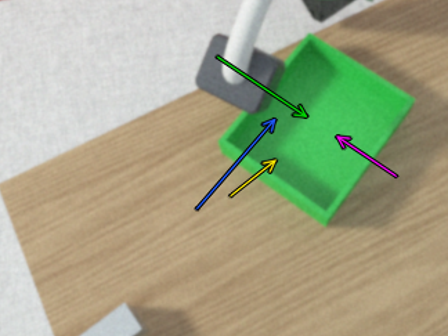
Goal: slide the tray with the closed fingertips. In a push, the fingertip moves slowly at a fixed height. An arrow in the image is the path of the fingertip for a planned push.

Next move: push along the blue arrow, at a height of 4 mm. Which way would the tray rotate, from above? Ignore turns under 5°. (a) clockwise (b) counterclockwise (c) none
a
